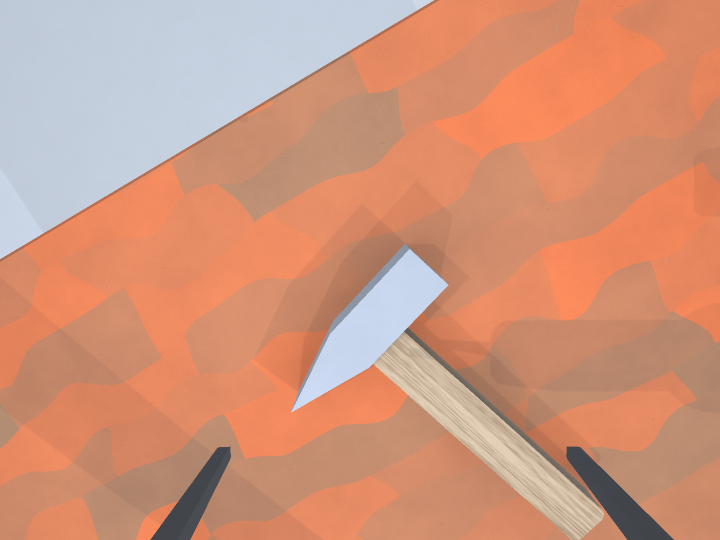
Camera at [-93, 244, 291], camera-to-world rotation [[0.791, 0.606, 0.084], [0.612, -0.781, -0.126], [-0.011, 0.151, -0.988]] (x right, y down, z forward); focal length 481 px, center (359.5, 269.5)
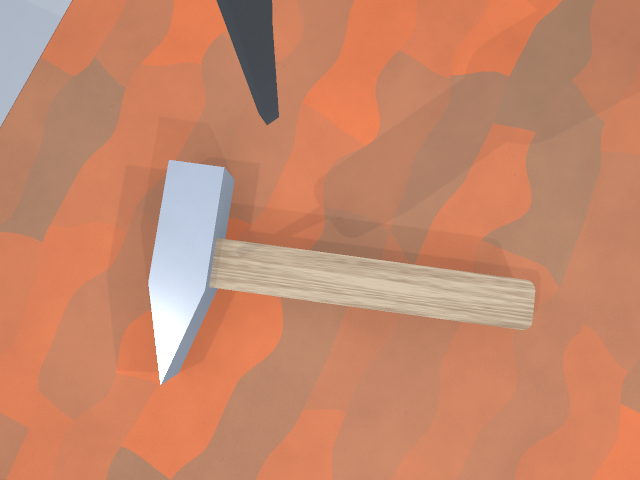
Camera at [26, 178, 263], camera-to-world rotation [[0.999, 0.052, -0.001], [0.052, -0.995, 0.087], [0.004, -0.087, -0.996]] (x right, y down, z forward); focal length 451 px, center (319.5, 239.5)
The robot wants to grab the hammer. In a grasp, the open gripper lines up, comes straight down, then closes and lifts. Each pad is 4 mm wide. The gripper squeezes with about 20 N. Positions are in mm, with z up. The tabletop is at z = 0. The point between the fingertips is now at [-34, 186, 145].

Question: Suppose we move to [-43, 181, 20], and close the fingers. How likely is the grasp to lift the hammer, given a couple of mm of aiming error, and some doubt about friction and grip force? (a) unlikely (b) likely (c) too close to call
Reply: c

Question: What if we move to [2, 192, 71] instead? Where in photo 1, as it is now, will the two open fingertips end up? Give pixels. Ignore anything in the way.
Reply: [341, 404] and [567, 403]

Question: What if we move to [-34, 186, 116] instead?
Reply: [251, 412] and [535, 411]

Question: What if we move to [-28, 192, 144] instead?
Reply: [256, 446] and [589, 446]

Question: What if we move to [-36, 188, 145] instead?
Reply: [228, 443] and [565, 443]
